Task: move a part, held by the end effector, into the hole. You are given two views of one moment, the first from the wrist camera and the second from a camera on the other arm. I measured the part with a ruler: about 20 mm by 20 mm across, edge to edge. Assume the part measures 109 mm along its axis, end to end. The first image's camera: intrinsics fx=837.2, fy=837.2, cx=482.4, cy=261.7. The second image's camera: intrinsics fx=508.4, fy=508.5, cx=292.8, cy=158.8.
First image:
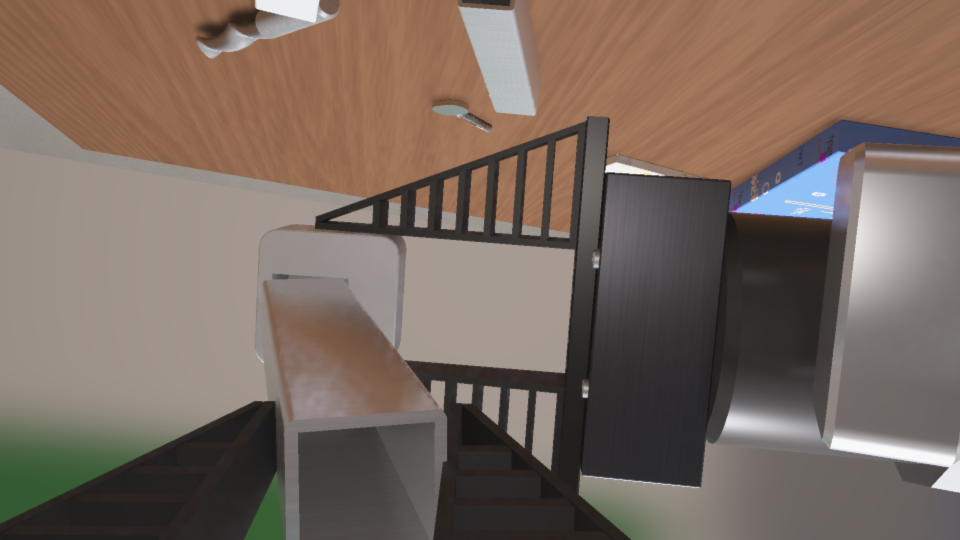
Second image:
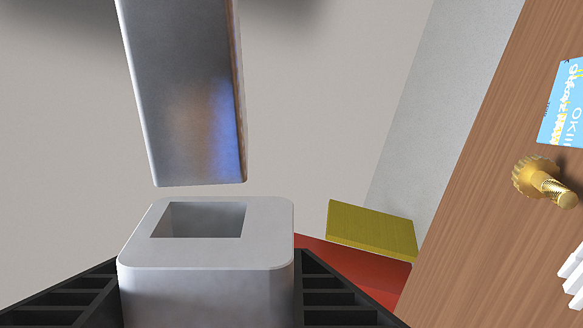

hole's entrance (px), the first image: (308, 313)
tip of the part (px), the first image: (303, 318)
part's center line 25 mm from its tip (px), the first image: (312, 341)
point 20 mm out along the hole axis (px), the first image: (291, 327)
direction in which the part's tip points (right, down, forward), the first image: [-0.28, -0.13, 0.95]
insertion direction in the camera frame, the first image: [0.00, -0.10, 0.99]
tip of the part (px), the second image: (204, 158)
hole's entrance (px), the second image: (202, 218)
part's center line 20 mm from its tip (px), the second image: (193, 79)
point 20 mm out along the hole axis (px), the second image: (197, 139)
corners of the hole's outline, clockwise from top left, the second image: (170, 201), (248, 201), (240, 237), (149, 237)
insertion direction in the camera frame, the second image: [0.00, 0.95, 0.32]
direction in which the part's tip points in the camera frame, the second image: [0.02, 0.82, 0.57]
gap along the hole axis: 15.9 mm
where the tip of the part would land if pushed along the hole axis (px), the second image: (207, 221)
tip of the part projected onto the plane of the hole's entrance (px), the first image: (316, 308)
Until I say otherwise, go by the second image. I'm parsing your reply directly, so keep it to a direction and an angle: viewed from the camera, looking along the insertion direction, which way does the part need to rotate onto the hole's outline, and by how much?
clockwise 3°
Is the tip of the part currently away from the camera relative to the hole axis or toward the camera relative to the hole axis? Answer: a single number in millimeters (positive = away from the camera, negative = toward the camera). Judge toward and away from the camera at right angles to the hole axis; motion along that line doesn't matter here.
-2.3
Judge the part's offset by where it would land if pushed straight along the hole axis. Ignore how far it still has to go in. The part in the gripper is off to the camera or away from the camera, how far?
To the camera, 2.3 mm.
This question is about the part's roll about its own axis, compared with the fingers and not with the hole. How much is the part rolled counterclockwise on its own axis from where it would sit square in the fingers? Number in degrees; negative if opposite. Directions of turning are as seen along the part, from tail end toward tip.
0
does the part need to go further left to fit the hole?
yes
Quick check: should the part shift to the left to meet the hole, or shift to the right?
It should shift to the left.
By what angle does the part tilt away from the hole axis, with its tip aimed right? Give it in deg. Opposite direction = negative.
4
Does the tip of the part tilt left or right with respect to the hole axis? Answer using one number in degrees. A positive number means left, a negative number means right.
-4
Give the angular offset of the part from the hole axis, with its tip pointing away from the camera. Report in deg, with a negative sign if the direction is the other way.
16
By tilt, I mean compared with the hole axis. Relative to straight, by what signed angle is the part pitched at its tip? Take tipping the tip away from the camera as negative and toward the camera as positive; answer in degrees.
-16°
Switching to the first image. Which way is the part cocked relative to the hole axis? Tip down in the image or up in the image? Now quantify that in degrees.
2° up
